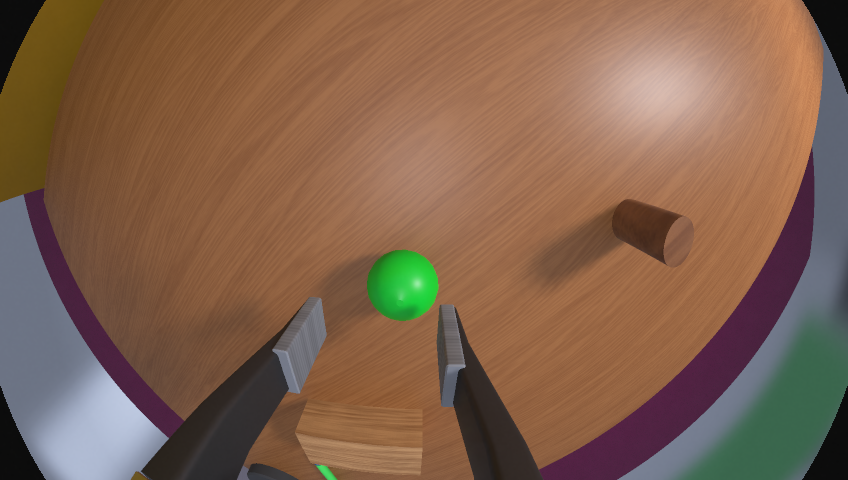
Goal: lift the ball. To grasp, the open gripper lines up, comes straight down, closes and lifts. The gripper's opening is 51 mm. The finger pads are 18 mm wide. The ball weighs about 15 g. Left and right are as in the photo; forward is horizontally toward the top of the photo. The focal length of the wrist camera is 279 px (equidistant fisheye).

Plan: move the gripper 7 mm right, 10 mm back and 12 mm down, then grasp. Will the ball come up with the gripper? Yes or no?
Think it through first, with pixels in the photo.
Open fingertips: [348, 321] and [450, 326]
Their height above the table: 33 mm
Way in: clear.
The fingers overlap it by 3 mm from their tips.
They meet a corner or a slope.
That's too steep for friction to hold.
Answer: No
